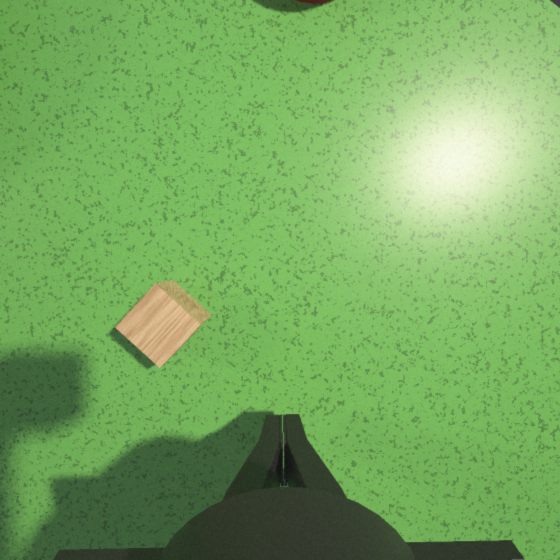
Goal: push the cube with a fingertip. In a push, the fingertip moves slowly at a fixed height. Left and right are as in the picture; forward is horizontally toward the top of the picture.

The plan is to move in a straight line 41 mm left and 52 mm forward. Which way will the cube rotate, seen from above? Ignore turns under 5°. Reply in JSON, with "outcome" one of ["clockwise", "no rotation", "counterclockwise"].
{"outcome": "counterclockwise"}
